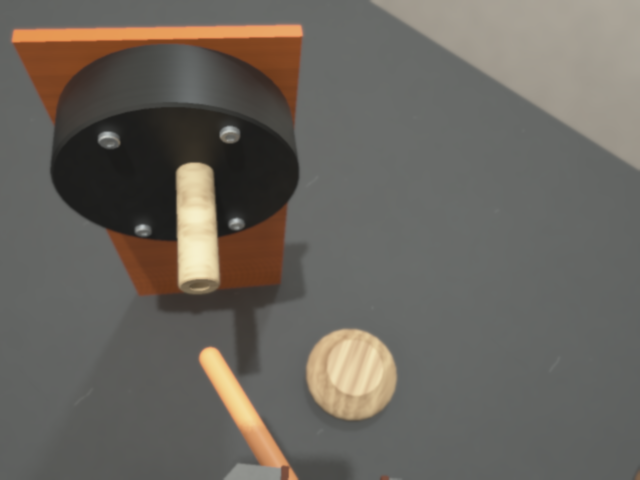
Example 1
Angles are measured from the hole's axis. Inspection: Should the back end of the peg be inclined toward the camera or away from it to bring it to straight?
The back end should be inclined 11° away from the camera.
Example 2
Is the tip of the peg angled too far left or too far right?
Too far left
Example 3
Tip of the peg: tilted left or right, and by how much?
Left by 25°
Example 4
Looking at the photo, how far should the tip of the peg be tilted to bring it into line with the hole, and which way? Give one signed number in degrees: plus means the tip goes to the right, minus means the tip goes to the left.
25°
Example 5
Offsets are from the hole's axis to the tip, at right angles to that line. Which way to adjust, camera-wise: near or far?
Far.
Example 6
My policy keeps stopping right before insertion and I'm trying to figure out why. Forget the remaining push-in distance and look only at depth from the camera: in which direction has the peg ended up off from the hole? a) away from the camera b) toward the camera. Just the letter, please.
b
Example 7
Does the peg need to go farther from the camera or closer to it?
Farther from the camera, by 10.9 mm.
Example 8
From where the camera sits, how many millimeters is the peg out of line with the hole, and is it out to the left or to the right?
0.8 mm, to the right
